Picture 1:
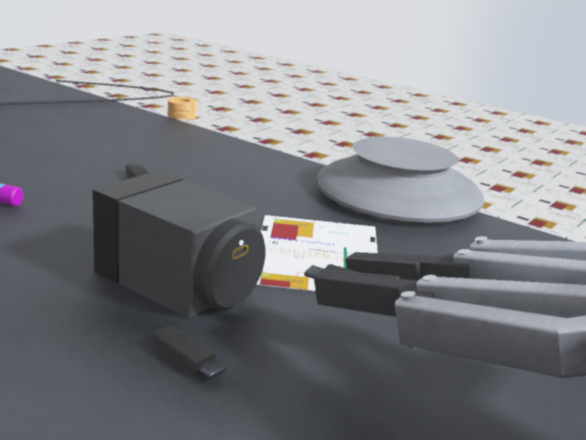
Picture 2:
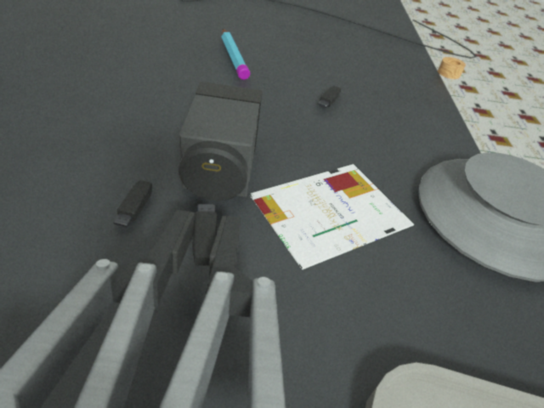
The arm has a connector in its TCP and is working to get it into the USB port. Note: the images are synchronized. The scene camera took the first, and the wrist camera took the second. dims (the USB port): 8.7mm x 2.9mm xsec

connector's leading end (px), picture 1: (308, 270)
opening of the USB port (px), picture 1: (240, 251)
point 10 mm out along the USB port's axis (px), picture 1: (258, 259)
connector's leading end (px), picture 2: (206, 205)
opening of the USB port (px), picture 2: (211, 167)
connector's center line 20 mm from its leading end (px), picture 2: (205, 236)
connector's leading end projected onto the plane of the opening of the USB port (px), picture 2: (217, 164)
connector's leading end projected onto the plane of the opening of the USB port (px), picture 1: (245, 244)
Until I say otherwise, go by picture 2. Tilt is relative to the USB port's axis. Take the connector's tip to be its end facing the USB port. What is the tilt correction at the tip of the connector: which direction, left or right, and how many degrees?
Right, 9°
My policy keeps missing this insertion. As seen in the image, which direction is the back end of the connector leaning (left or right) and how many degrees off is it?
Right, 9 degrees
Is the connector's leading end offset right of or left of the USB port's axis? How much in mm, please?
3 mm right
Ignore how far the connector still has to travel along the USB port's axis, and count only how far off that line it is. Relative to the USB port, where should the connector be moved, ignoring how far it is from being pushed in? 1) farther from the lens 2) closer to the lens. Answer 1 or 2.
1
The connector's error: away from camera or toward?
Toward the camera.
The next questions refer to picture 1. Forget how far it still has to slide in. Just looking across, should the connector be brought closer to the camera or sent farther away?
closer
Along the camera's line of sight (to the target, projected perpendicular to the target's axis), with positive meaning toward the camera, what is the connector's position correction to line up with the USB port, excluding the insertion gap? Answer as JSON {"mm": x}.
{"mm": 1}
